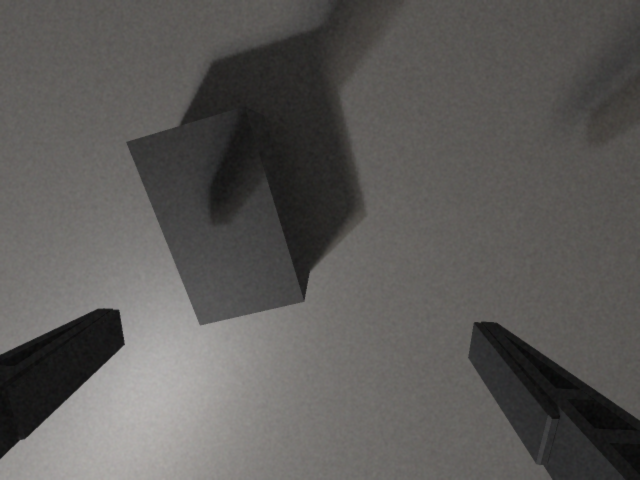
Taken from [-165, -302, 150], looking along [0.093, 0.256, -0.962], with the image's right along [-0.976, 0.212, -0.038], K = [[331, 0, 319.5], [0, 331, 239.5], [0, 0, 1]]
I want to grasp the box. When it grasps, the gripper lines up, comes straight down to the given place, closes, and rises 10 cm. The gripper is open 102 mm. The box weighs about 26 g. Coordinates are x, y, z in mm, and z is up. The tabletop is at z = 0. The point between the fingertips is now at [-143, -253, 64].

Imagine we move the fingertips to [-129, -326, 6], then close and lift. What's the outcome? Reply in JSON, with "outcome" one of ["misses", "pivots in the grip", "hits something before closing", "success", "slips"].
{"outcome": "slips"}

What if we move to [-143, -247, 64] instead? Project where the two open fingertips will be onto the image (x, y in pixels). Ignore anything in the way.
[131, 346] and [472, 359]

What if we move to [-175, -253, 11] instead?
[263, 251] and [496, 258]

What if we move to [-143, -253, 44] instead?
[156, 298] and [447, 308]

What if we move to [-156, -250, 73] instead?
[152, 346] and [538, 361]

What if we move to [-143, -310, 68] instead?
[27, 132] and [454, 139]

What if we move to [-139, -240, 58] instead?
[135, 355] and [453, 368]

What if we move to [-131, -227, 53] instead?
[136, 383] and [429, 396]
